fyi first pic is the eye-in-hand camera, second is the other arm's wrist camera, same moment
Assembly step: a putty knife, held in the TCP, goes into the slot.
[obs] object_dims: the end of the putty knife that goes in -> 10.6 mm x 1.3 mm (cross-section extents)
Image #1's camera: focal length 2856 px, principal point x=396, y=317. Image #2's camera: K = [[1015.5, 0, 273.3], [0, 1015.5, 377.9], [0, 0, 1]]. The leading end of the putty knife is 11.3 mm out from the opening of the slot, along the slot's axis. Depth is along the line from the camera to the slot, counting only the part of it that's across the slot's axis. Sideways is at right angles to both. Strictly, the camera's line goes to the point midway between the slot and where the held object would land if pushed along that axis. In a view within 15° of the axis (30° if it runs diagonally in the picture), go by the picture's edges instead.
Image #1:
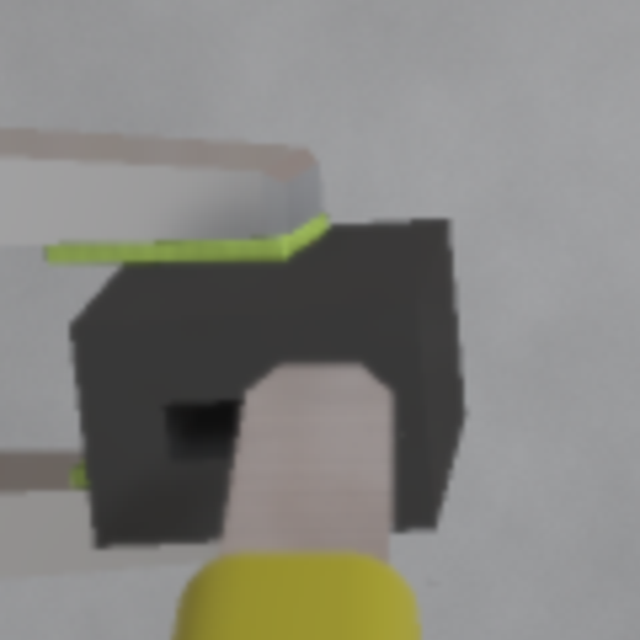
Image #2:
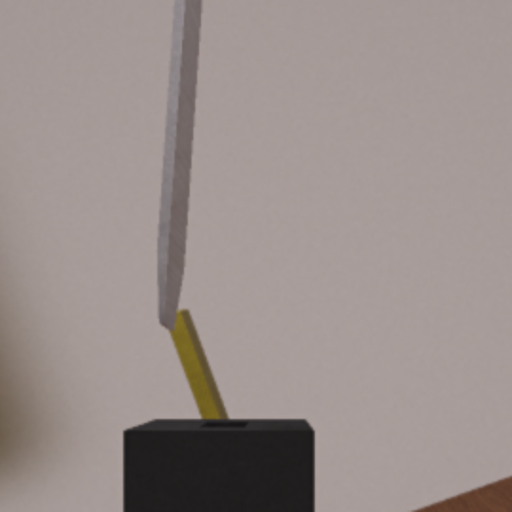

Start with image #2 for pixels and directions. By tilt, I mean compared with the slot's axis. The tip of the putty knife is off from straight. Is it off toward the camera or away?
toward

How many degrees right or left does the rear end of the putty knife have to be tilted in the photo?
4° left.

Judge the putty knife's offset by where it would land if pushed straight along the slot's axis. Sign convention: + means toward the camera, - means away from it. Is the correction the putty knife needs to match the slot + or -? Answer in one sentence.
The correction is +.

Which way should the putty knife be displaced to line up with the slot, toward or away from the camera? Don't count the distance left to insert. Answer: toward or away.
toward
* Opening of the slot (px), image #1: x=252, y=428
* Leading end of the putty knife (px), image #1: x=321, y=368
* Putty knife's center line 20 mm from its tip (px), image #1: x=314, y=455
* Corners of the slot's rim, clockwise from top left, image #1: x=163, y=404, x=337, y=394, x=342, y=452, x=169, y=462
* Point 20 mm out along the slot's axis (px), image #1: x=214, y=501
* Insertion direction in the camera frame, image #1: [0.09, -0.23, 0.97]
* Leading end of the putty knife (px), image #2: x=166, y=326
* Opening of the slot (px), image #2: x=225, y=424
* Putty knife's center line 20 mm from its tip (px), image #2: x=177, y=163
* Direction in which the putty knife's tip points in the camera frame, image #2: [-0.06, 0.99, -0.09]
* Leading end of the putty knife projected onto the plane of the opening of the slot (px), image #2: x=166, y=421
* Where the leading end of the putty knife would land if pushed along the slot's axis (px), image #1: x=338, y=333

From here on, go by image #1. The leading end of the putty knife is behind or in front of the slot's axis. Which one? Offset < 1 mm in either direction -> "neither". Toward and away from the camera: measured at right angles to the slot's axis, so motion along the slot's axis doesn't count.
In front

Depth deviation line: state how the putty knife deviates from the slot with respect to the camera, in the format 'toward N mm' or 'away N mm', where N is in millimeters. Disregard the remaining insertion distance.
toward 10.3 mm
